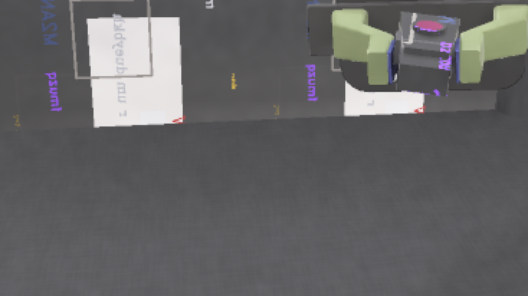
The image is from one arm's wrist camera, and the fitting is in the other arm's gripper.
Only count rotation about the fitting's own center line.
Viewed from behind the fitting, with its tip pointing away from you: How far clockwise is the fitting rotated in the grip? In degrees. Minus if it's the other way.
-9

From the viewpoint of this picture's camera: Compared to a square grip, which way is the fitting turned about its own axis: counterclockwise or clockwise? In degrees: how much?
clockwise, 9°

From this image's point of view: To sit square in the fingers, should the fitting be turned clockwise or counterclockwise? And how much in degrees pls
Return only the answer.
counterclockwise, 9°
